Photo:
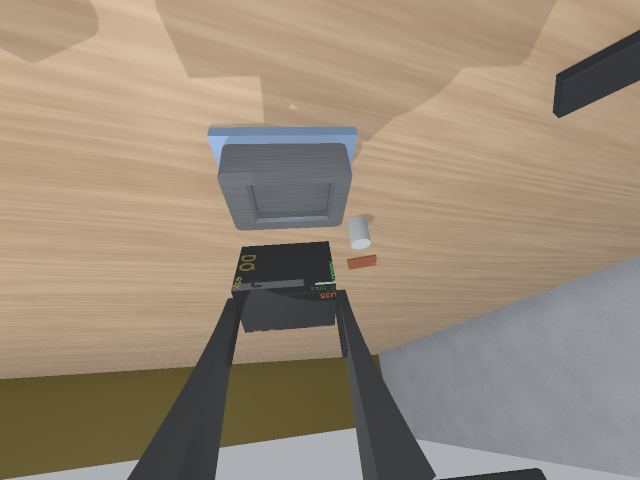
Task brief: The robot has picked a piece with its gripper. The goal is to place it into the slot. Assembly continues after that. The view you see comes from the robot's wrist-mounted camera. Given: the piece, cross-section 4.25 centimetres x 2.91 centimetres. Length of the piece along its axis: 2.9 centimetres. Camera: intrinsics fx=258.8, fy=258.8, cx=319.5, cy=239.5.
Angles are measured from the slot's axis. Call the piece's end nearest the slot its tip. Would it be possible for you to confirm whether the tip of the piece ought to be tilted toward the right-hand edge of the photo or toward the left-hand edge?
It ought to be tilted toward the left-hand edge.
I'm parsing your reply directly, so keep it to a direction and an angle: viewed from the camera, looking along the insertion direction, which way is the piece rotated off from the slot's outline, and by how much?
counterclockwise 3°
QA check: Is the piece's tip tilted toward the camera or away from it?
The tip is tilted 21° away from the camera.
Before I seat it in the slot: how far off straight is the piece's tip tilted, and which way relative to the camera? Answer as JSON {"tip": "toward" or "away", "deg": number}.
{"tip": "away", "deg": 21}
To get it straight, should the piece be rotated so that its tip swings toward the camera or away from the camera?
Toward the camera
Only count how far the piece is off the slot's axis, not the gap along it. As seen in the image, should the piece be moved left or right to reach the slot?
Right
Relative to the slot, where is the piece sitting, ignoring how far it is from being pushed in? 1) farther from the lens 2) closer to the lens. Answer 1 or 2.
1
